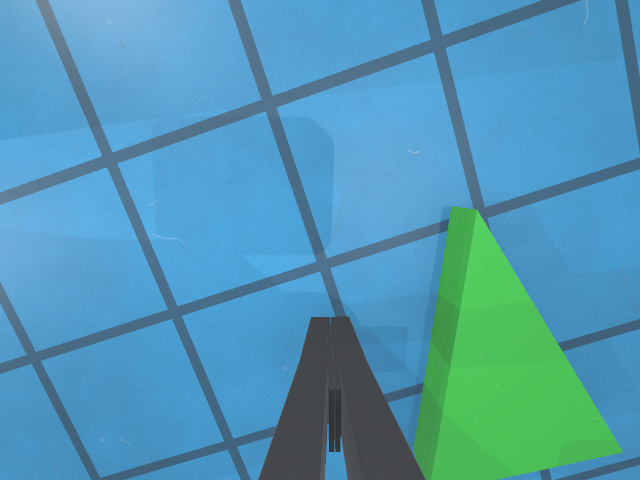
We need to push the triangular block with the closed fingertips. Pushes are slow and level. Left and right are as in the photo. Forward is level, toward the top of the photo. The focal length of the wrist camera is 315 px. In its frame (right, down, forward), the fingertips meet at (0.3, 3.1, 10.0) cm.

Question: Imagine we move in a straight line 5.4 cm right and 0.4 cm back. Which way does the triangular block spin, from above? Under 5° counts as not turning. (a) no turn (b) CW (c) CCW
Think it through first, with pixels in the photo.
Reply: The push goes from (330, 338) to (500, 350).
In the photo, it goes mostly right.
The center of mass is at (494, 377).
The push's line passes above the center of mass.
Pushing right, above the center of mass, turns it clockwise.
Answer: b
